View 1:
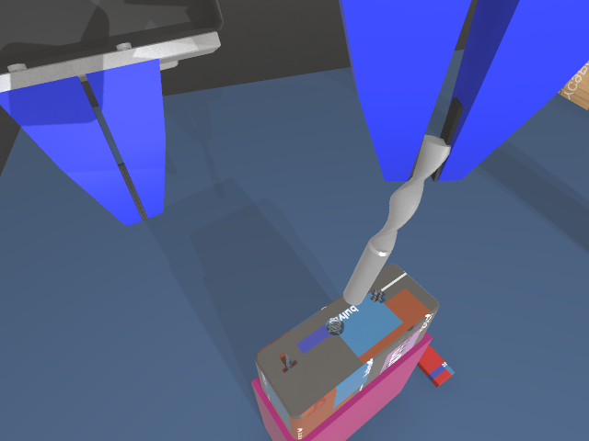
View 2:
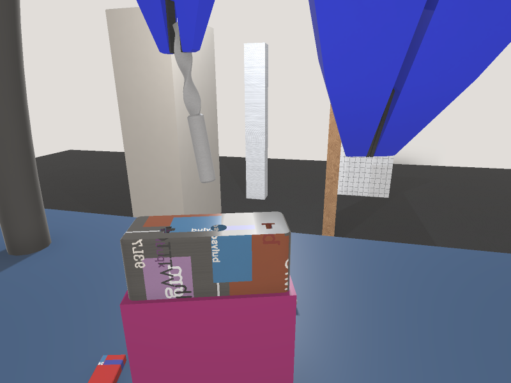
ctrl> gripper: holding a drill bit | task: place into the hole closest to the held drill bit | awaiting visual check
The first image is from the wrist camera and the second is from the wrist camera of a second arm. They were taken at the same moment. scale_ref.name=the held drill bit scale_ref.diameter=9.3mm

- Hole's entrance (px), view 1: (335, 326)
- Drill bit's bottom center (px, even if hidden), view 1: (352, 297)
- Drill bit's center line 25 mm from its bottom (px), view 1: (369, 265)
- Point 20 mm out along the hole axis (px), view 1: (337, 306)
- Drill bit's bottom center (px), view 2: (208, 181)
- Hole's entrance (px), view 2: (218, 227)
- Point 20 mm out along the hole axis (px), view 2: (217, 196)
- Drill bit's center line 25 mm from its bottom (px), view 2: (199, 138)
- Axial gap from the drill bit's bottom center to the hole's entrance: 28.0 mm
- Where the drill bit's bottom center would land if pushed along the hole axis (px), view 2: (210, 225)
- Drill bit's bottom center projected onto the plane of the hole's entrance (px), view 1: (346, 326)
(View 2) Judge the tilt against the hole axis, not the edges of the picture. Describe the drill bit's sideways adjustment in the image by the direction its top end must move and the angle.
Right, 8°
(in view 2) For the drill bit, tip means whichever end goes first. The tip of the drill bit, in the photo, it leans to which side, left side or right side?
right
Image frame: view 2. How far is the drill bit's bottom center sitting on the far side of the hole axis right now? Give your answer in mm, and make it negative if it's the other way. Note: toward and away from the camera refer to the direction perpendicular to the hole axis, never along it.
3.8
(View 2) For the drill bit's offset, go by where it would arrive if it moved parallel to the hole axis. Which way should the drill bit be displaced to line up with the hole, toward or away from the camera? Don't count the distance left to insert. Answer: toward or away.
toward
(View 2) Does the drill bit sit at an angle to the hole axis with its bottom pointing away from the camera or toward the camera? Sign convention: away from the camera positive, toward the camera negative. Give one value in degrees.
-7
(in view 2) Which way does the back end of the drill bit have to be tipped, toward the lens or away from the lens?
Toward the lens
